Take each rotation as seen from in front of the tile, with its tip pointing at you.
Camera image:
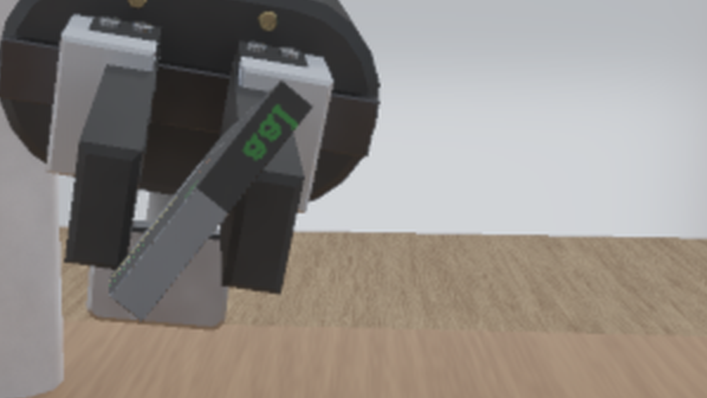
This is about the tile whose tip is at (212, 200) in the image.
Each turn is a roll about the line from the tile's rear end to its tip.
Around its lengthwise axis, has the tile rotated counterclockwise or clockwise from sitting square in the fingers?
Clockwise
